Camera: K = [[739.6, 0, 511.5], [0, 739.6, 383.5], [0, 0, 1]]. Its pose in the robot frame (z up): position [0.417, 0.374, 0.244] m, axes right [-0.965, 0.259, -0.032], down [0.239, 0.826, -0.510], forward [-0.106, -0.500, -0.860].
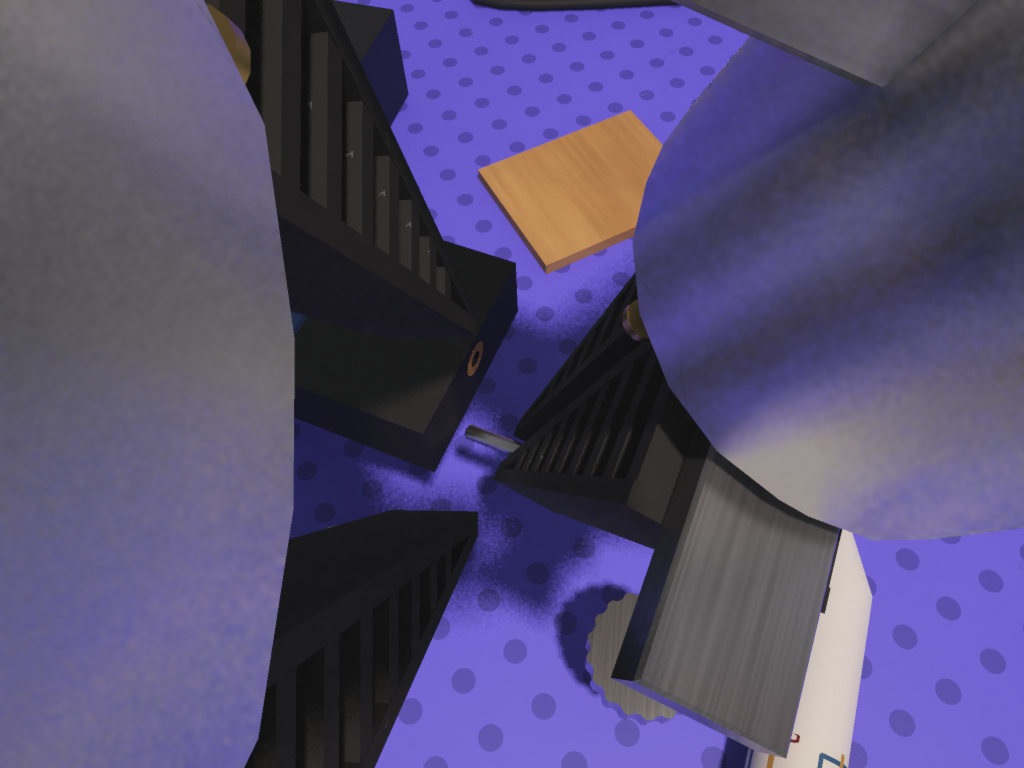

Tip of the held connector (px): x=467, y=430
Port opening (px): x=475, y=358
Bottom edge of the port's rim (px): x=472, y=367
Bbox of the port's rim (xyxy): [471, 350, 479, 367]
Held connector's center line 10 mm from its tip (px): x=501, y=443
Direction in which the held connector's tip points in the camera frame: [-0.91, -0.33, 0.26]
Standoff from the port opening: 1.8 mm
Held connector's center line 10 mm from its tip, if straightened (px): x=501, y=443
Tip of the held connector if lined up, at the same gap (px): x=482, y=361
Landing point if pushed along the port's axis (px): x=460, y=428
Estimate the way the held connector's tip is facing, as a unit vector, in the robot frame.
[0.77, -0.63, -0.03]
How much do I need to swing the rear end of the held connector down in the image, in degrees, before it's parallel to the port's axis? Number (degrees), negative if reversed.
0
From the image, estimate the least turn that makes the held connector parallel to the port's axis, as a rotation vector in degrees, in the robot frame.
[-1, -1, 1]
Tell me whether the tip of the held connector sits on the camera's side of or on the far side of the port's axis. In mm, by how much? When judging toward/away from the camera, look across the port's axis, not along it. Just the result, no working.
9.2 mm to the far side
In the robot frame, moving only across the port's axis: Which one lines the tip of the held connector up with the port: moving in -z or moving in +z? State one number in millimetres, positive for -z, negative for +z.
-16.3
